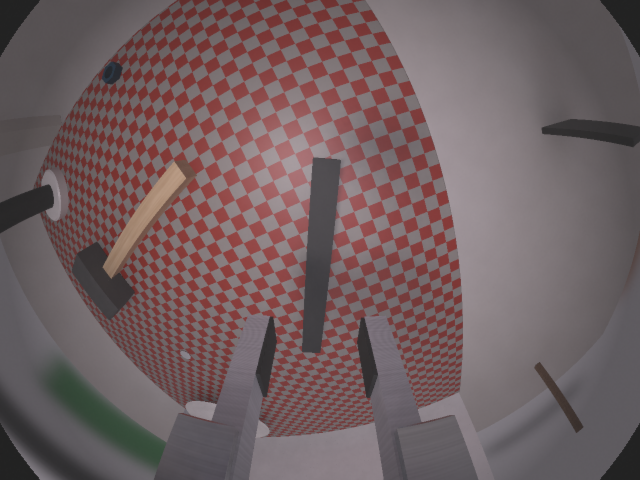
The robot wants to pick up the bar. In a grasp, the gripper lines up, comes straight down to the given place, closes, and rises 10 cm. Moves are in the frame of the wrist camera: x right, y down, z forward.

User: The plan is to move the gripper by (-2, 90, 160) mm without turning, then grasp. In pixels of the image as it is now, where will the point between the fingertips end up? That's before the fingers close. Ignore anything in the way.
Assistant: (317, 346)

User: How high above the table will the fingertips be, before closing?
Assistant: 12 mm

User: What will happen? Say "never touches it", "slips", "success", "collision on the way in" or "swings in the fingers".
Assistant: success

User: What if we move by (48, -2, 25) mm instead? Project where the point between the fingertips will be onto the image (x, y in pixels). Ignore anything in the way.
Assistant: (390, 310)

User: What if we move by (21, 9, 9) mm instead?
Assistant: (353, 338)
